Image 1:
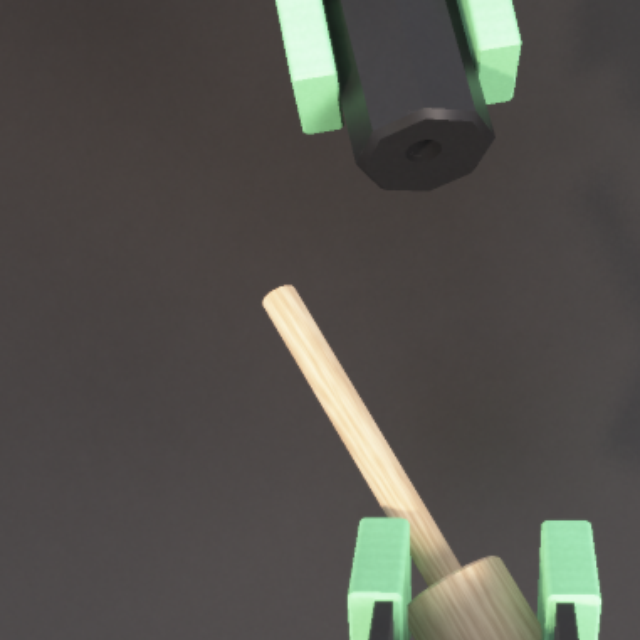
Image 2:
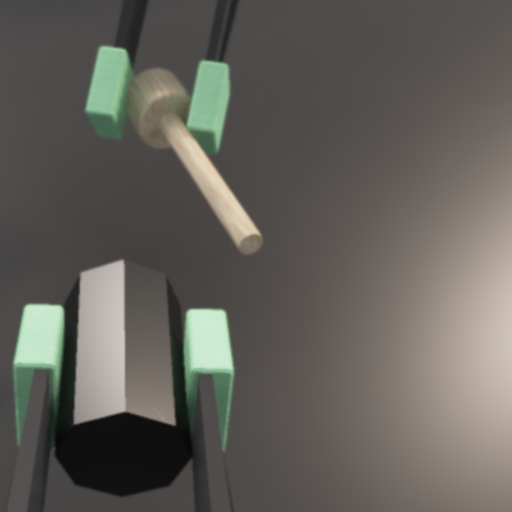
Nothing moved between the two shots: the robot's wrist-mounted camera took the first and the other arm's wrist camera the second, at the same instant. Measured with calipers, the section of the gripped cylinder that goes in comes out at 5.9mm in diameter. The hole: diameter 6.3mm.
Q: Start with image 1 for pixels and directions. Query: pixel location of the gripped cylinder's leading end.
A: (278, 296)
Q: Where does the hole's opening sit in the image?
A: (423, 151)
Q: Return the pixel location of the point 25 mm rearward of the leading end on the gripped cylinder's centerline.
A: (352, 421)
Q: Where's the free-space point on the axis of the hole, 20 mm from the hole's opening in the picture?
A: (450, 254)
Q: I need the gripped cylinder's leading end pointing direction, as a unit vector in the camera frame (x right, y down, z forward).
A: [-0.51, -0.83, 0.22]
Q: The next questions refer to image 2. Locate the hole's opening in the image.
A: (125, 293)
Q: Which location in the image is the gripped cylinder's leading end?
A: (251, 244)
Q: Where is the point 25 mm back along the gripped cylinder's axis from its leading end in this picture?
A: (210, 183)
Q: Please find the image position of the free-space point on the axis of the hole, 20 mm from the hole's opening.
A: (124, 234)
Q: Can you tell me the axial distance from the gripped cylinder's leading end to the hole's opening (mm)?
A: 20
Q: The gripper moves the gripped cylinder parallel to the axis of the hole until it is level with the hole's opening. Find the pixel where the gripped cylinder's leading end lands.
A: (261, 303)
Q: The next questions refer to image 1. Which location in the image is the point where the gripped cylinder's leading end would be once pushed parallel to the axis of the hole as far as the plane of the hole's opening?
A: (256, 191)
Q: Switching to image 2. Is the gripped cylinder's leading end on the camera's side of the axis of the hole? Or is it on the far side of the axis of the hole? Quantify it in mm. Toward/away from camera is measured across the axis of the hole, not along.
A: 6 mm to the far side
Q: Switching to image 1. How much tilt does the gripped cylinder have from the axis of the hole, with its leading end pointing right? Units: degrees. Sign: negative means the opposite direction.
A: -17.0
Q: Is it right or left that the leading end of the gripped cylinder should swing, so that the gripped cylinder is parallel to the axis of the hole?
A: right
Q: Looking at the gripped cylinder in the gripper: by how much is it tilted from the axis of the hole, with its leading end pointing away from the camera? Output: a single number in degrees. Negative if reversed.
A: -1.0
